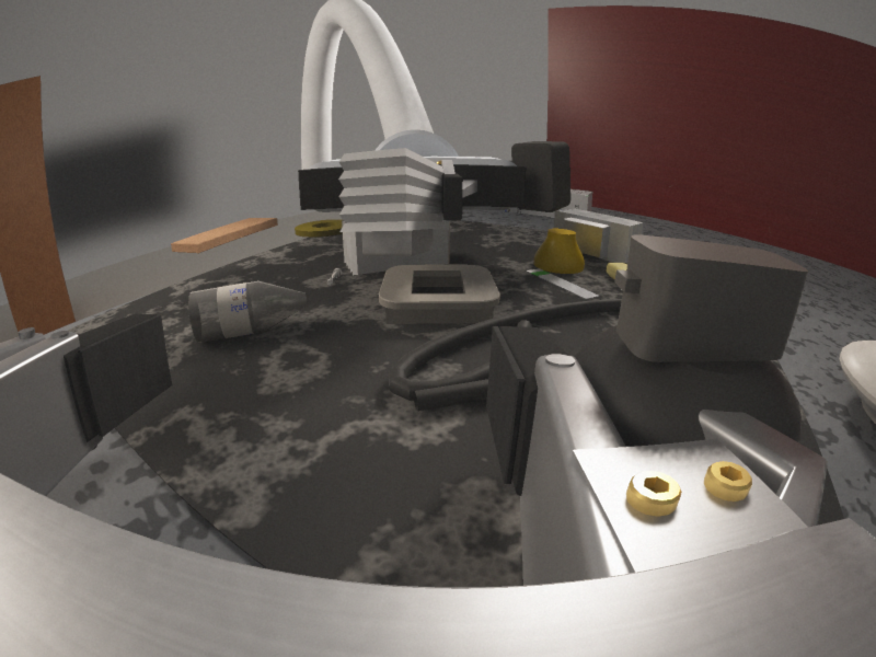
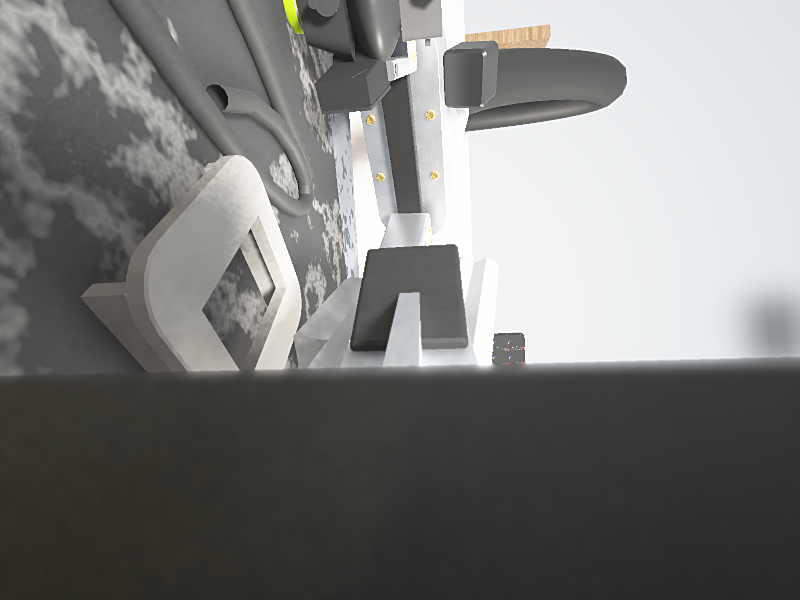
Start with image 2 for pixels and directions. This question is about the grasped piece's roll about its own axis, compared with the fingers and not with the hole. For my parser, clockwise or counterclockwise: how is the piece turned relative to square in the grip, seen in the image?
clockwise
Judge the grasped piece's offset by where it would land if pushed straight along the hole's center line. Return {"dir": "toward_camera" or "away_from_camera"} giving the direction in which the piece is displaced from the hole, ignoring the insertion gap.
{"dir": "away_from_camera"}
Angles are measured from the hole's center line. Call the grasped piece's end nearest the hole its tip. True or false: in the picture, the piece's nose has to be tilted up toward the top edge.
False
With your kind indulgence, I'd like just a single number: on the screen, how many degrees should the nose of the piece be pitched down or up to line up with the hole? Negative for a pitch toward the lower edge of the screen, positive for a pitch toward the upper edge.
-7°
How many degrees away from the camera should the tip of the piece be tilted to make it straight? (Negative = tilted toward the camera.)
-7°
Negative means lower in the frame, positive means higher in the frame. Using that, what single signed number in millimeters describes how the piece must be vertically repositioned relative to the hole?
+10.9 mm
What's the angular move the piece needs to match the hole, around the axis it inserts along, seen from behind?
16 degrees counterclockwise
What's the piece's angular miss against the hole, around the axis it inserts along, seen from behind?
16 degrees clockwise
